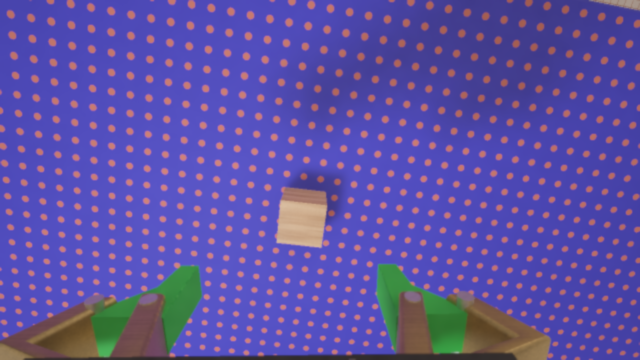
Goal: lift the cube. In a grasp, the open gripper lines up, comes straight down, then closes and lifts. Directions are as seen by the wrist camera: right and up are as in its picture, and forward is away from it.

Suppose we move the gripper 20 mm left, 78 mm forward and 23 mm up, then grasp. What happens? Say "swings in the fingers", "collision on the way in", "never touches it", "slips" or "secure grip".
collision on the way in

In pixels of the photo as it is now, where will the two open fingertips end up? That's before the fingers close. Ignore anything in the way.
(216, 202) and (320, 202)

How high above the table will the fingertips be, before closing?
16 mm

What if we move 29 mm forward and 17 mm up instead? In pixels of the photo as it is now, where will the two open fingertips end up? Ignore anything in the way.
(225, 223) and (365, 222)

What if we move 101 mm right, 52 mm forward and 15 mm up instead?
(428, 220) and (548, 220)

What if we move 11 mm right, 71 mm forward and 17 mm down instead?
(266, 270) and (374, 269)

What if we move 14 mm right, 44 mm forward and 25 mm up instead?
(261, 202) and (388, 201)

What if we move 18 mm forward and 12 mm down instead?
(217, 296) and (369, 294)

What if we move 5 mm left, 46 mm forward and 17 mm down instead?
(225, 285) and (350, 283)

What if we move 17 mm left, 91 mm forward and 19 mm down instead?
(228, 264) and (325, 264)
